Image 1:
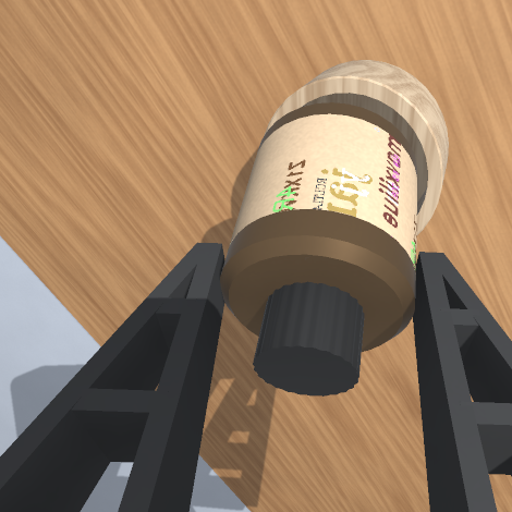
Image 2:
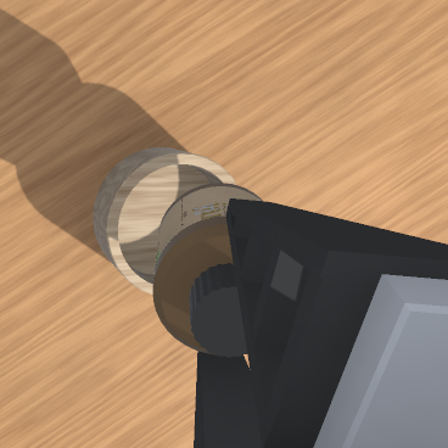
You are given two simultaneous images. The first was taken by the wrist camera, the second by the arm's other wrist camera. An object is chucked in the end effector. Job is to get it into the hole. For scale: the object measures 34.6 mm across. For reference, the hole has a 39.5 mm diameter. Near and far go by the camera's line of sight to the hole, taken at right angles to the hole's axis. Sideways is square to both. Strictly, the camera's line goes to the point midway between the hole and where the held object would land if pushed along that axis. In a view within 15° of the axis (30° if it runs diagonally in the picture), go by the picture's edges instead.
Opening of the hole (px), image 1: (347, 178)
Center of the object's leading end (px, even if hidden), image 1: (337, 169)
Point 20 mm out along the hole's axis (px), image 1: (326, 211)
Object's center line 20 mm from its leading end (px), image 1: (326, 237)
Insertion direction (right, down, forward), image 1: [0.25, -0.57, 0.78]
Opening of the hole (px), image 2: (178, 227)
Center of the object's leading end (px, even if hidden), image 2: (216, 238)
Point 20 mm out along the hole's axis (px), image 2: (203, 243)
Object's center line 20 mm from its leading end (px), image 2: (221, 266)
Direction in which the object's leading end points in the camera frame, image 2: [0.08, -0.42, 0.90]
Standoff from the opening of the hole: 13.5 mm
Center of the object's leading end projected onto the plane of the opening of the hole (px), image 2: (199, 228)
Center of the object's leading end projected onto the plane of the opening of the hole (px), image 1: (350, 150)
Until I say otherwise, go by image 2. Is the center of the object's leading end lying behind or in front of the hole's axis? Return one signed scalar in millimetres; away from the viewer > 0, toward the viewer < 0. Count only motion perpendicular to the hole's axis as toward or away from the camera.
+6.2
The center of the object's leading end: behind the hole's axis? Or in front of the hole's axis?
Behind
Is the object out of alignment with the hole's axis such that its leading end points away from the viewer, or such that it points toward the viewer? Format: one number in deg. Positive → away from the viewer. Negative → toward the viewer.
+13
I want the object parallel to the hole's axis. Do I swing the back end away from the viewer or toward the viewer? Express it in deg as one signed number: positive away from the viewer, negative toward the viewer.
+13
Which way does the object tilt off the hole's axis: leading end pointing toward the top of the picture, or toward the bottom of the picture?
Up
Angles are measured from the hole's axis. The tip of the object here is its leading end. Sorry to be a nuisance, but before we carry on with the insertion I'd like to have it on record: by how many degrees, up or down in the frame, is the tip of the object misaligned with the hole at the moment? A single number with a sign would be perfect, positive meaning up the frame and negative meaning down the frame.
+17°
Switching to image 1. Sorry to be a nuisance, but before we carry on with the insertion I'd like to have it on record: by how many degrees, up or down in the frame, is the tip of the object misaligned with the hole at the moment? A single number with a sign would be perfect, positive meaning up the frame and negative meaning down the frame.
+20°
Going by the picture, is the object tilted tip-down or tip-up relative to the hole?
tip-up
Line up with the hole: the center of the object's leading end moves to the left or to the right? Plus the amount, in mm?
0.6 mm left
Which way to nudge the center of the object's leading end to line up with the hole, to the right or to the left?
Left
